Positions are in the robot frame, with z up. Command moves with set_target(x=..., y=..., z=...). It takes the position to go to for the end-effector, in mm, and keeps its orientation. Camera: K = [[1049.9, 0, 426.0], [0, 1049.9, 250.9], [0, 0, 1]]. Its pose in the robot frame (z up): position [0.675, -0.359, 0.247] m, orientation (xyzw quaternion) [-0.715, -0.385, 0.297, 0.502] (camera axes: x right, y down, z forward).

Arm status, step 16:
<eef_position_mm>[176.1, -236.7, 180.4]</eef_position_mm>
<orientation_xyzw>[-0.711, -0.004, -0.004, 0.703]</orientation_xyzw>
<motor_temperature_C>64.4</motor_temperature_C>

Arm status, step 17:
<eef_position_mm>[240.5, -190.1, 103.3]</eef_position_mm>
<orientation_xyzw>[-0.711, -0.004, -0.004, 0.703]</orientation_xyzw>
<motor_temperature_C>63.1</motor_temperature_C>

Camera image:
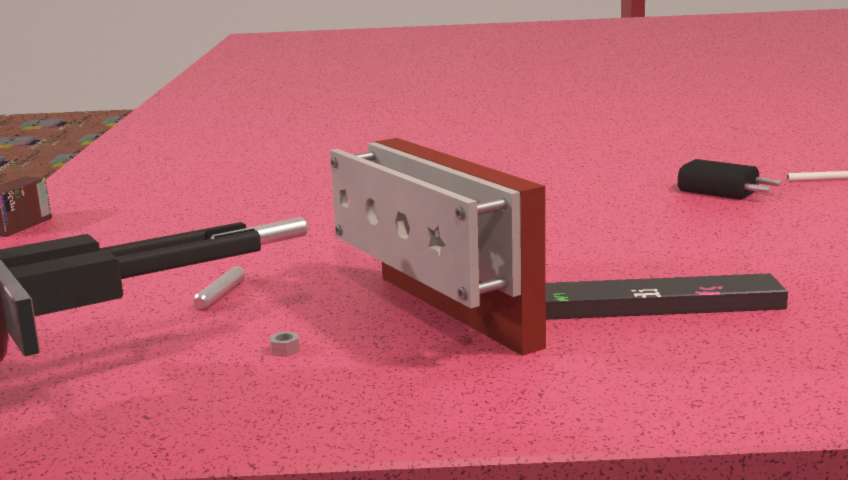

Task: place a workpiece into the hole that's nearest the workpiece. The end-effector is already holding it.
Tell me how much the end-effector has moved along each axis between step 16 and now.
[64.4, 46.6, -77.1]
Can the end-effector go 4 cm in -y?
set_target(x=240.5, y=-230.1, z=103.3)
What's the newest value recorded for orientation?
[-0.711, -0.004, -0.004, 0.703]
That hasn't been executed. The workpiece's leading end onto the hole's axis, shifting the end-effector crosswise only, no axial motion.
set_target(x=236.6, y=-190.1, z=102.2)
